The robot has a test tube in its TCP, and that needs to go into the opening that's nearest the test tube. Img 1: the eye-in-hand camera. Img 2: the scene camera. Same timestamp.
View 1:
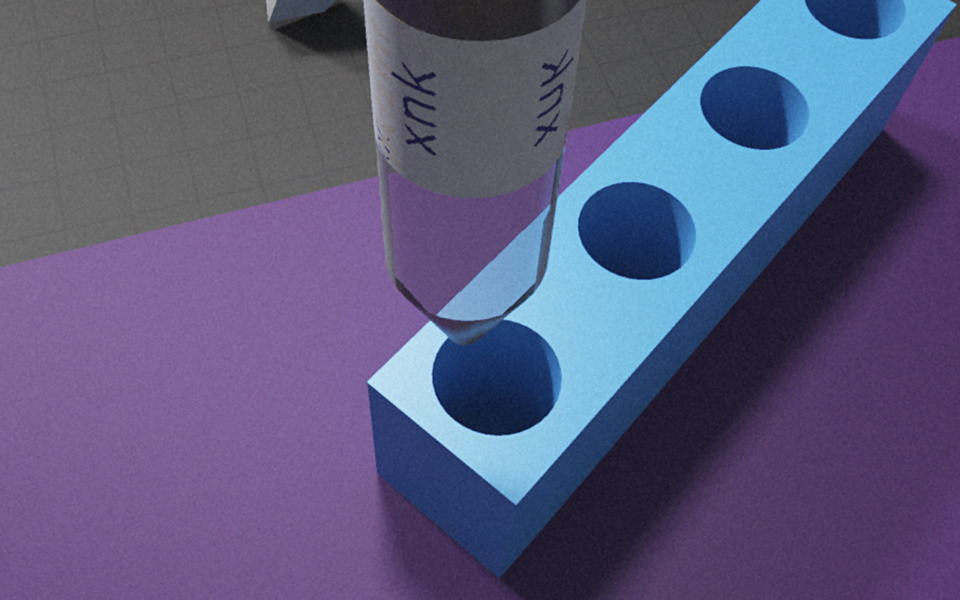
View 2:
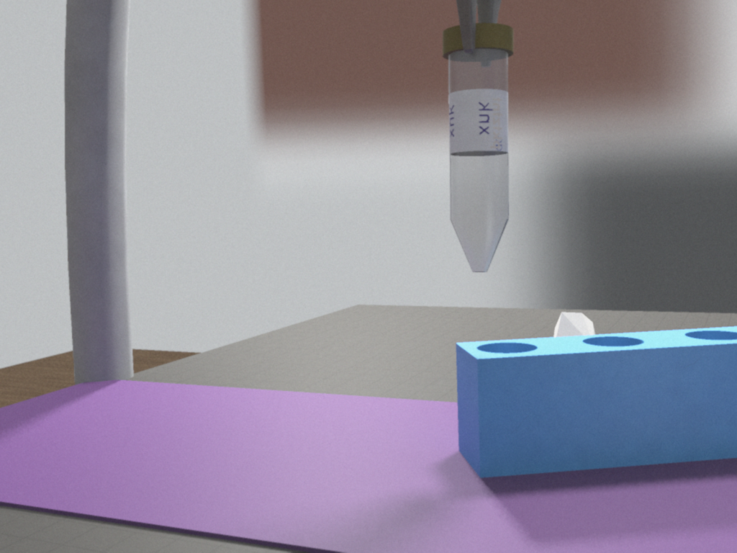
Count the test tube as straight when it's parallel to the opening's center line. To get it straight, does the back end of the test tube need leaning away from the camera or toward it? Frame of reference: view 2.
Toward the camera
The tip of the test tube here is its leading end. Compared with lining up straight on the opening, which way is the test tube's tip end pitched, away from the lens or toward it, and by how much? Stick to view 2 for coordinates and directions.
Toward the lens, 3°
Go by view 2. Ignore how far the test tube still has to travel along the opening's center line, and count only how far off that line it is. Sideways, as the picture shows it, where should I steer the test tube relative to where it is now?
Further right
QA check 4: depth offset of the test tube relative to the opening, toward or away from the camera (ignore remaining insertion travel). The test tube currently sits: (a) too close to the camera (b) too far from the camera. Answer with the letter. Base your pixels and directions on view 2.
a
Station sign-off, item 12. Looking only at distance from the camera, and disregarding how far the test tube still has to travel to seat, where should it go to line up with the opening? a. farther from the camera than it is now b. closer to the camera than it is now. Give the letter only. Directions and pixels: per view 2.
a
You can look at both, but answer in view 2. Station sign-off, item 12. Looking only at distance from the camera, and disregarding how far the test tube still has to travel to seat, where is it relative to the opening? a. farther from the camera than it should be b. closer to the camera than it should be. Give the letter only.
b
